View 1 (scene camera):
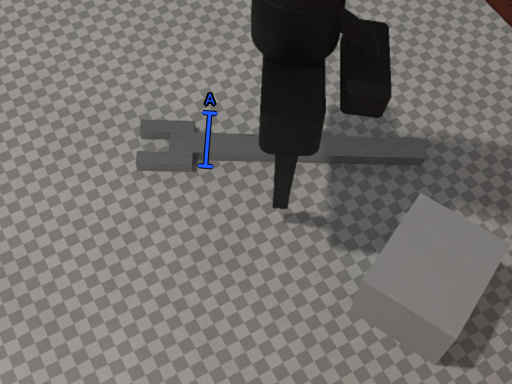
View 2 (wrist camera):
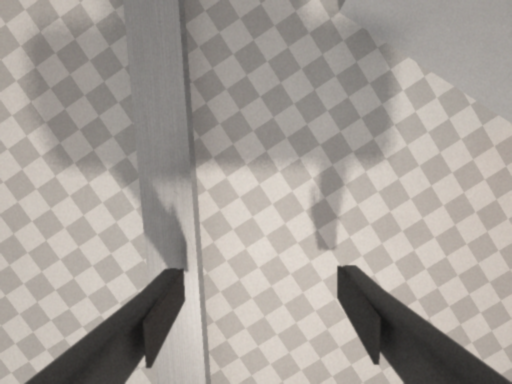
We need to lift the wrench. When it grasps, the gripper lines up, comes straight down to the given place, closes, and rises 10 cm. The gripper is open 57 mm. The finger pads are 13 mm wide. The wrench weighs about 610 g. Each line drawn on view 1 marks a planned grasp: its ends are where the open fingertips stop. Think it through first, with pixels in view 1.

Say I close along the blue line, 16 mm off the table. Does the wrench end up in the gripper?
Open fingertips: (205, 166) and (209, 113)
Way in: clear.
Between the pads: nothing. They close 4 mm short of it.
Answer: No
